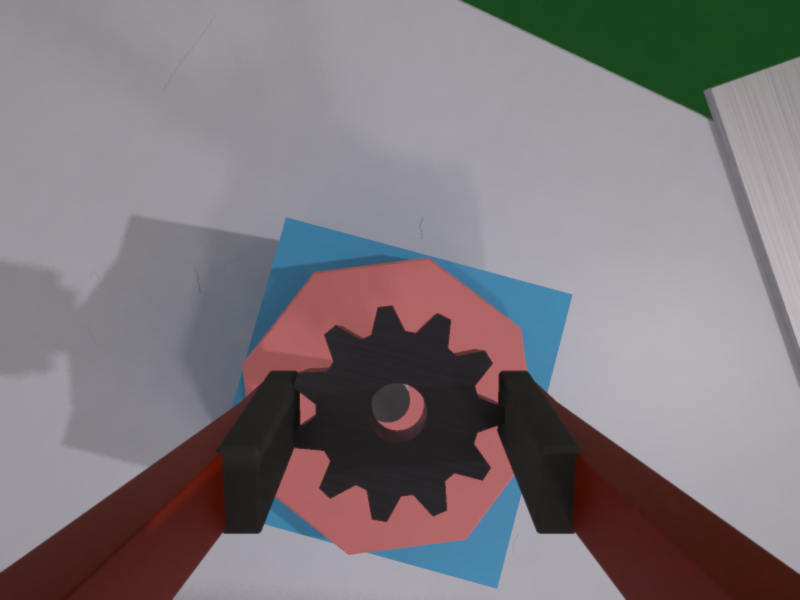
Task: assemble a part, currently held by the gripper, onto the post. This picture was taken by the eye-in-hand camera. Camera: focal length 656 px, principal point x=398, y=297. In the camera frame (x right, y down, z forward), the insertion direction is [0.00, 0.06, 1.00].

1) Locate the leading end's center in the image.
x=397, y=403
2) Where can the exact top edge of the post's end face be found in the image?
x=387, y=377
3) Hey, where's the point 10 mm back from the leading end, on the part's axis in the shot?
x=397, y=409
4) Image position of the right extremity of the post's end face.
x=410, y=400
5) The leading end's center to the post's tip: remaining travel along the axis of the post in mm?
Unclear from nearly end-on: about 0 to 16 mm. A look from the side would settle it.
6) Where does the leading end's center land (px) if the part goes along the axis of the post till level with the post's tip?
x=397, y=400
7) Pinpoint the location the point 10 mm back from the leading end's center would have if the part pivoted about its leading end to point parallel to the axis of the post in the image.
x=397, y=409
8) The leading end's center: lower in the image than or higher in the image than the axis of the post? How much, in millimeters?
0.2 mm lower
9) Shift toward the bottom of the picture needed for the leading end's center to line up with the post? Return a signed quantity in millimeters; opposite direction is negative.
-0.2
